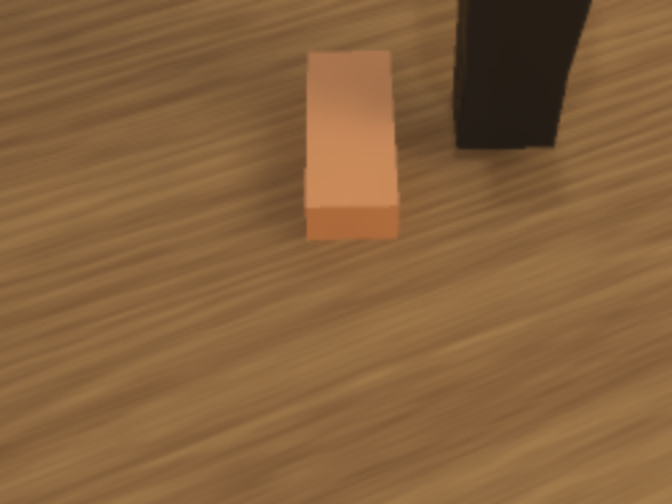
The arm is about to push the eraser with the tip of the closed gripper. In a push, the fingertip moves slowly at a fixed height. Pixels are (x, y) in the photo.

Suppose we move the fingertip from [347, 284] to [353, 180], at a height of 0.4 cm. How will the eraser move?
It slides along with almost no turn.
